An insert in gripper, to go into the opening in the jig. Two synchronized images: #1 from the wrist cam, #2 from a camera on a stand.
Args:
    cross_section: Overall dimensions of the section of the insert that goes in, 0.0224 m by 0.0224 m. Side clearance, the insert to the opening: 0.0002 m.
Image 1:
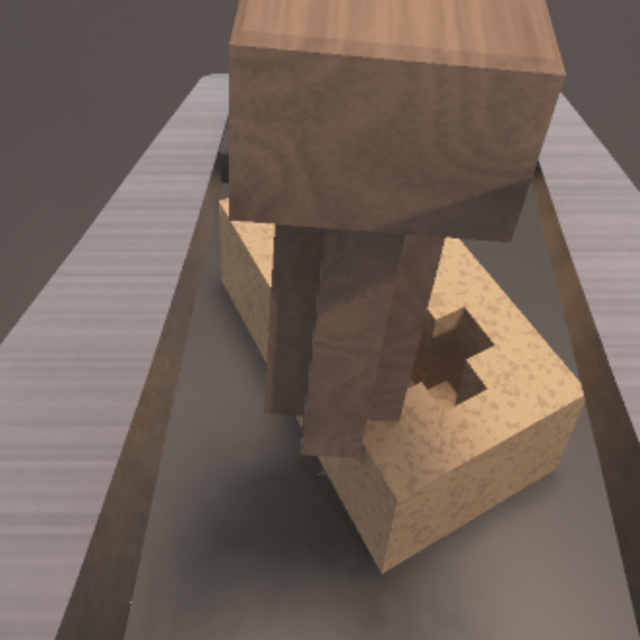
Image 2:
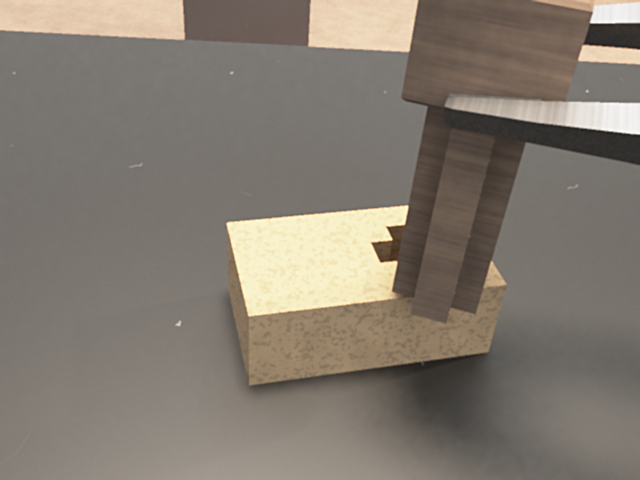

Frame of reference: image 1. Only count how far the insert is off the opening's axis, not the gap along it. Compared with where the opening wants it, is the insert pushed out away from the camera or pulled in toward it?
Pulled in
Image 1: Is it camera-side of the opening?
Yes.
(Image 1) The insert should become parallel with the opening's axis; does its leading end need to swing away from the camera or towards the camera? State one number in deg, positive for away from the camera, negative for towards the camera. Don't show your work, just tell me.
-1
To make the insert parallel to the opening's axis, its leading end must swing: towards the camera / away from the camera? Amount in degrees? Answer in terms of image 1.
towards, 1°
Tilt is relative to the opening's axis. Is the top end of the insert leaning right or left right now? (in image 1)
Right
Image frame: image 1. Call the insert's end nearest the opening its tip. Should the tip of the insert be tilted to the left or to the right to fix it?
The tip should be tilted to the right.
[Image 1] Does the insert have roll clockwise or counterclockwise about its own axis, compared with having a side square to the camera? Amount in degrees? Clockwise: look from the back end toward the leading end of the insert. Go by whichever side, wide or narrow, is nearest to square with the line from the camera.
counterclockwise, 6°
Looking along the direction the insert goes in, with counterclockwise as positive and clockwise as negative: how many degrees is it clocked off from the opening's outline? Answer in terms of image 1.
-31°
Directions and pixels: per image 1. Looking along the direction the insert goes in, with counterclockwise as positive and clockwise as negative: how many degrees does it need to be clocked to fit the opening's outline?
31°
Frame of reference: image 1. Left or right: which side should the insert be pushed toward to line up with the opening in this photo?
right
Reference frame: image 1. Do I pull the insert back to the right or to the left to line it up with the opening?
right
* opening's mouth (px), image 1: [429, 349]
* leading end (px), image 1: [332, 391]
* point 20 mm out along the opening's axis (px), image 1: [444, 277]
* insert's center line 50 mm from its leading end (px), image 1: [363, 188]
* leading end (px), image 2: [436, 292]
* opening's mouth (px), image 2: [413, 248]
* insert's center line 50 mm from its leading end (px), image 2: [477, 123]
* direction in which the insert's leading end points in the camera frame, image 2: [-0.09, 0.79, 0.61]
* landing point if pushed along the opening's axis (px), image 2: [435, 293]
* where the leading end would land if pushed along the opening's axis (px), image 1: [332, 393]
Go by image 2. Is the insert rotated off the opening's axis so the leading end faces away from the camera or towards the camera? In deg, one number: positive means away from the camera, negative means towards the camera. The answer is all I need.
-1
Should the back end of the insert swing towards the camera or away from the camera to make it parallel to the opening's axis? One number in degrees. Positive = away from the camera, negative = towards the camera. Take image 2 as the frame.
-1
